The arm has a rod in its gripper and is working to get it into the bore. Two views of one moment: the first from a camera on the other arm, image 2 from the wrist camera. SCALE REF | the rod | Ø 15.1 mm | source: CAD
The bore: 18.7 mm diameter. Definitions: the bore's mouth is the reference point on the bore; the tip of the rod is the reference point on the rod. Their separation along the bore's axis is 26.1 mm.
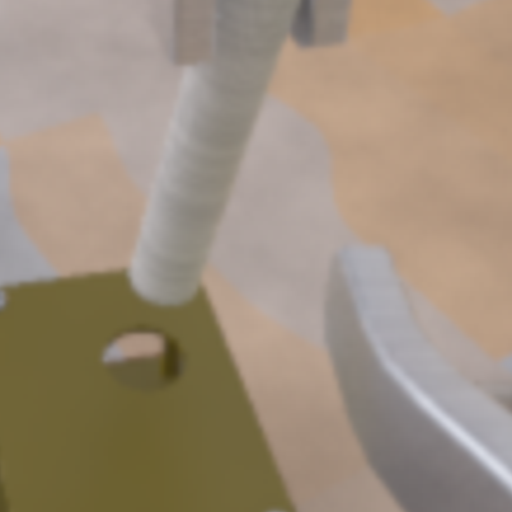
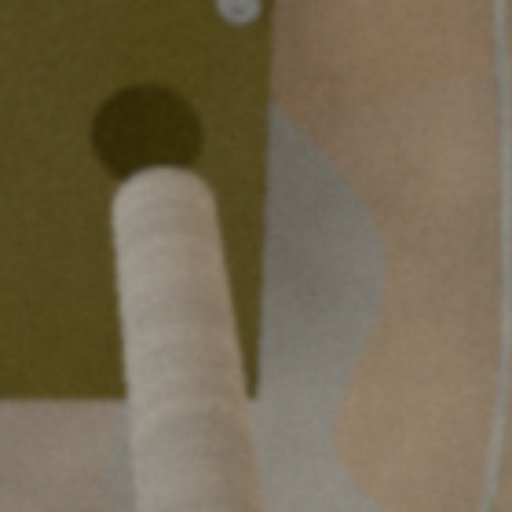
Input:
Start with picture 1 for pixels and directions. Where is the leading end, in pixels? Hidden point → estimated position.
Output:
(164, 275)
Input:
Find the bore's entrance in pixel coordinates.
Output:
(144, 358)
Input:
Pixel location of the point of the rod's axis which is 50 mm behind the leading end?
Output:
(214, 119)
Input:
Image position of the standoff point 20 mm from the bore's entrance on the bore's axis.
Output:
(150, 297)
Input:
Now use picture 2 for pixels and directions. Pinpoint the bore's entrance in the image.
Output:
(146, 136)
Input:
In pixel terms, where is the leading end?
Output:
(163, 209)
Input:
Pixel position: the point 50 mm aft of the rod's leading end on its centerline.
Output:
(194, 450)
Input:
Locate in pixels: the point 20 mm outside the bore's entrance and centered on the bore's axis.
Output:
(145, 190)
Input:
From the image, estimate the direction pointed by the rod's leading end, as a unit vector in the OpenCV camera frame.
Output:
[-0.10, -0.65, 0.76]
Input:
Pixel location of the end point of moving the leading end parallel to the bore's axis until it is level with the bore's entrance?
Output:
(164, 136)
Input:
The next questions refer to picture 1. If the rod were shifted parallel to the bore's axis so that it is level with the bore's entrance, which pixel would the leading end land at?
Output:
(157, 356)
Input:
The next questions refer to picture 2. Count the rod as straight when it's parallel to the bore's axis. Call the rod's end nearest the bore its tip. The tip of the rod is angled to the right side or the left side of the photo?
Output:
It is angled to the left side.
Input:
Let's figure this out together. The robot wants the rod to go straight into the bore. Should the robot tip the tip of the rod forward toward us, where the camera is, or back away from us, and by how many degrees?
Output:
Back away from us, 10 degrees.
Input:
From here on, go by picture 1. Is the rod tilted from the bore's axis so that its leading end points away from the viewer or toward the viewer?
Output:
away
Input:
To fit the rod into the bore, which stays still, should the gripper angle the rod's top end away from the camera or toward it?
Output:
Angle the top end 8 degrees away from the camera.
